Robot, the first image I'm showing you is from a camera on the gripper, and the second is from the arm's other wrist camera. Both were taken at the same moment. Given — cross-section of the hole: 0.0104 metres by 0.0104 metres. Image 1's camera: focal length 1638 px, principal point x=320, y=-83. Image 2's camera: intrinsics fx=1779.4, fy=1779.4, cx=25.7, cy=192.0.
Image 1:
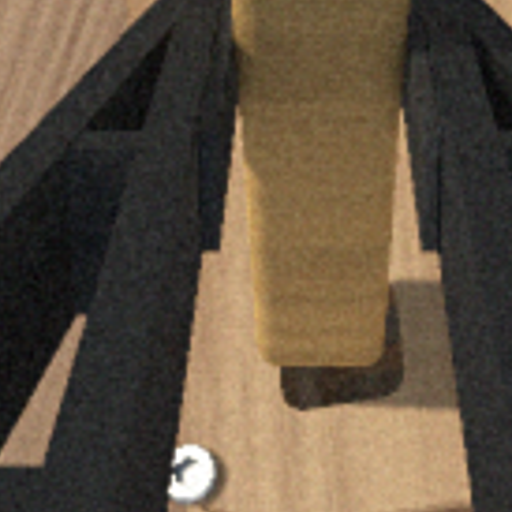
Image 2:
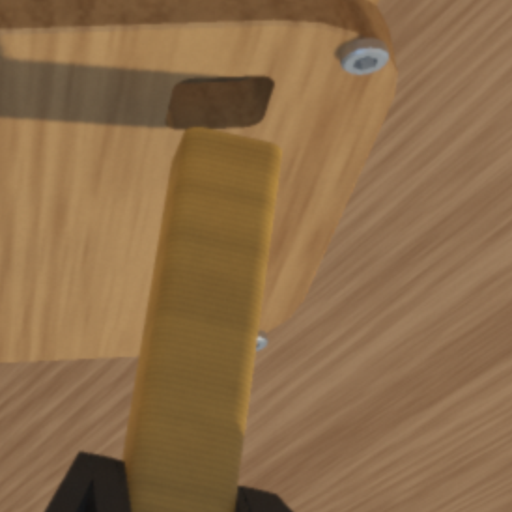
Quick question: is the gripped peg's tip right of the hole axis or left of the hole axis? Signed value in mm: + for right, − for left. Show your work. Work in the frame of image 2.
Tip at x=225, y=158, hole at x=219, y=103
Gap along the axis ≈ 6.0 mm
Pushed straight in, it lands at x=218, y=106
Its miss has a component of 1.1 px left
Scale that way ≈ 9.84 px/mm
Offset = 1.1 / 9.84 = 0.1 mm
So: -0.1
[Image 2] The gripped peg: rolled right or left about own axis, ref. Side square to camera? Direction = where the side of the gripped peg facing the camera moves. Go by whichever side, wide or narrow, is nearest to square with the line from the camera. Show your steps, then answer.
Across its tip, its midline runs from x=177, y=147 to x=274, y=169
Square to the camera, that would run from x=176, y=151 to x=275, y=165
So it's rolled about 8° right
So: right
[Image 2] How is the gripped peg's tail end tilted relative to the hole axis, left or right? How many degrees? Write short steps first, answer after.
Tip at x=225, y=158
30 mm back along its center line: x=184, y=435
If it were straight, that would be at x=265, y=440
The difference has a component of 79.6 px left
At about 10.79 px/mm, that's 79.6 / 10.79 = 7.4 mm
Its tail end leans asin(7.4 / 30) = 14° that way, so its tip points right
So: left, 14 degrees
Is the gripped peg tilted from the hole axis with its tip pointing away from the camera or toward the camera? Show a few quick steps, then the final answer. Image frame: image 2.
If it were straight, the gripped peg would be seen about 62° from end-on
It's seen about 60° from end-on
Its tail end leans 62 - 60 = 2° toward the camera, so its tip points away from the camera
So: away
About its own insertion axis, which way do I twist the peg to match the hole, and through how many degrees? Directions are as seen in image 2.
Counterclockwise, through 4 degrees.
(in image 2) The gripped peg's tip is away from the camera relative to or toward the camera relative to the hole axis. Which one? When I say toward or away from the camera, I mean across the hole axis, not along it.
away
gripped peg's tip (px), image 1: x=320, y=307
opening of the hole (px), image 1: x=339, y=343
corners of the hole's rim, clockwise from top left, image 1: x=275, y=295, x=394, y=274, x=407, y=393, x=282, y=414
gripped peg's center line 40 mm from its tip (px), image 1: x=320, y=25
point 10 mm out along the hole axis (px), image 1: x=308, y=295
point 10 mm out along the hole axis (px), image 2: x=231, y=189
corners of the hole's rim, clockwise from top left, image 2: x=174, y=78, x=278, y=74, x=261, y=127, x=162, y=130
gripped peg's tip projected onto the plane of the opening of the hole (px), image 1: x=338, y=335
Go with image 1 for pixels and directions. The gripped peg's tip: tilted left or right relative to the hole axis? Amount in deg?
left, 14 degrees
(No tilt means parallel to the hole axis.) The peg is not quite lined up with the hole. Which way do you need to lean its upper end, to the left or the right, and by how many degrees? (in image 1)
To the left, 14°
